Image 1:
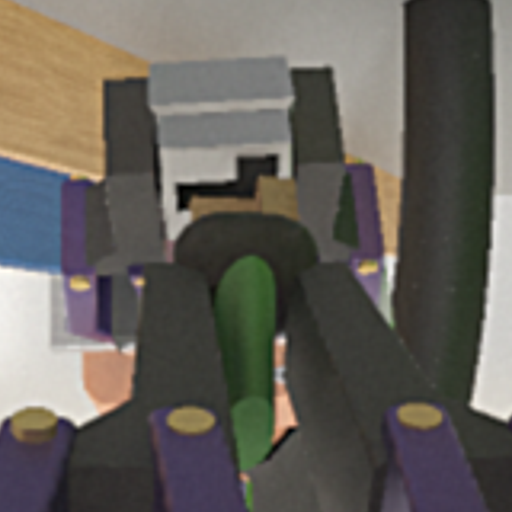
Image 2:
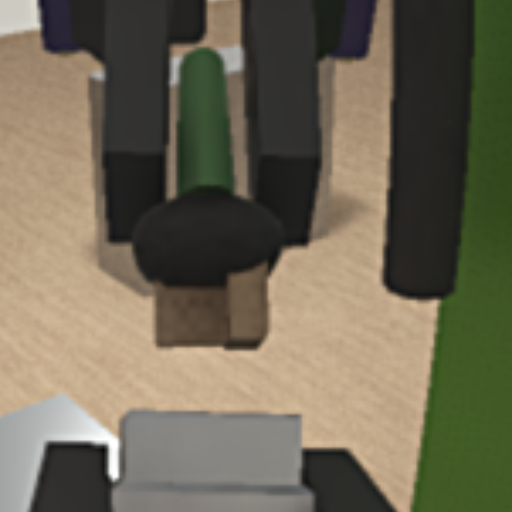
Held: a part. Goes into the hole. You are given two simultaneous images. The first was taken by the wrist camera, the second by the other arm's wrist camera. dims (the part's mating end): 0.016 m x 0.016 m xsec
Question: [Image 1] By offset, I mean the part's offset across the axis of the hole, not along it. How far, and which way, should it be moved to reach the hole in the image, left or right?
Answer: 2 mm left

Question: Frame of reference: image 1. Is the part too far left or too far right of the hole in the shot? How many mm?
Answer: Right, 2 mm

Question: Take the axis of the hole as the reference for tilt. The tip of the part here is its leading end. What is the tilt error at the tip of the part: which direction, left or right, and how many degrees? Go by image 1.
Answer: Right, 2°

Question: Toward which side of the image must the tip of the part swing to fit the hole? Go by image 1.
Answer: Left

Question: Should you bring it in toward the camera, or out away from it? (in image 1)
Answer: Out away from it

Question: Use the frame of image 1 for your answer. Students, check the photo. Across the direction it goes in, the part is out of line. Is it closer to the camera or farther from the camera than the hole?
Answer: Closer
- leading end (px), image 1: (239, 209)
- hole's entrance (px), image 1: (227, 194)
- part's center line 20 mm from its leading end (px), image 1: (243, 305)
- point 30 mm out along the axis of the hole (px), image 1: (239, 330)
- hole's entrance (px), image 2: (204, 416)
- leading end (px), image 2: (209, 345)
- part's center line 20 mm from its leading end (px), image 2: (206, 212)
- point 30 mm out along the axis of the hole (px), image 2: (208, 204)
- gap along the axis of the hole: 0.011 m
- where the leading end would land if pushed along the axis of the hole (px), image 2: (208, 418)
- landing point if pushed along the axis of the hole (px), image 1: (235, 165)

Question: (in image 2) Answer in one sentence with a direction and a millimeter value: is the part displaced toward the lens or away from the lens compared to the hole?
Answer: It is displaced 7 mm away from the lens.

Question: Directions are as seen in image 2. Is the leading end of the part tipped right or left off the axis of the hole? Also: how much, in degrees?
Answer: 2° right
